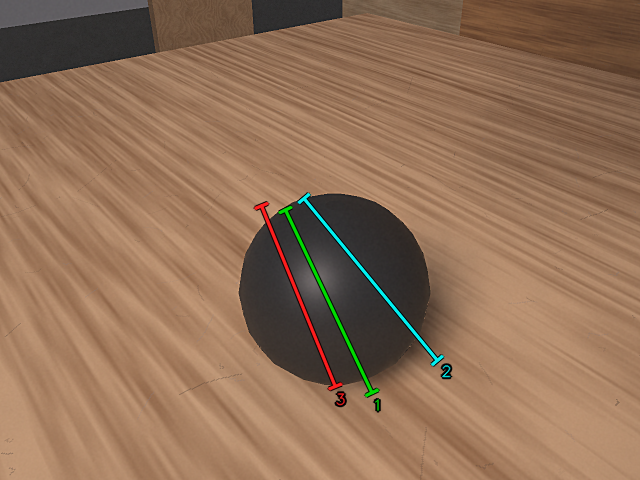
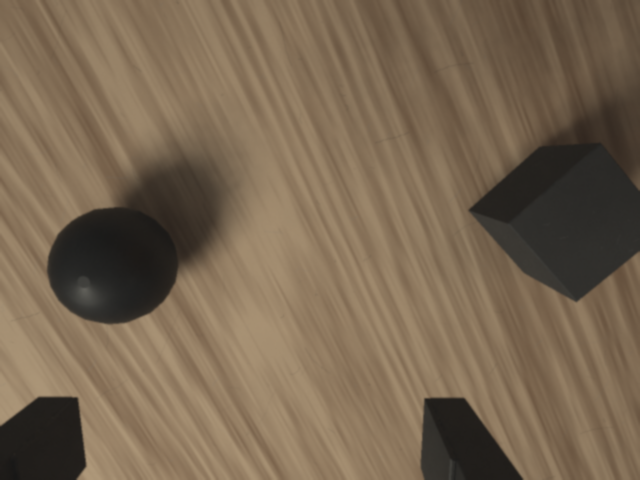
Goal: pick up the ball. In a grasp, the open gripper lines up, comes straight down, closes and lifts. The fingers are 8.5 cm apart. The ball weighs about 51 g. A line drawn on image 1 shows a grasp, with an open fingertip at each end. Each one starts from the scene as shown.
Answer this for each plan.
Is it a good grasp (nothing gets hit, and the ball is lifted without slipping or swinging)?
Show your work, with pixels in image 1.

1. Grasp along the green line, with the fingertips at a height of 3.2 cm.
Open fingertips: (285, 210) and (371, 392)
Way in: clear.
The fingers overlap it by 2.3 cm from their tips.
Width at the pads: 5.2 cm
Once gripped, the pads press on it about 10° from head-on.
Weight: about 51 g
Center of mass: (334, 287), 0.5 cm horizontally from the middle of where it's gripped
The pads can hold that.
Answer: Yes

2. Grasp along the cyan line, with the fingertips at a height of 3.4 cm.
Open fingertips: (304, 198) and (437, 360)
Way in: clear.
The fingers overlap it by 2.1 cm from their tips.
Width at the pads: 5.2 cm
Once gripped, the pads press on it about 10° from head-on.
Weight: about 51 g
Center of mass: (334, 287), 0.7 cm horizontally from the middle of where it's gripped
The pads can hold that.
Answer: Yes
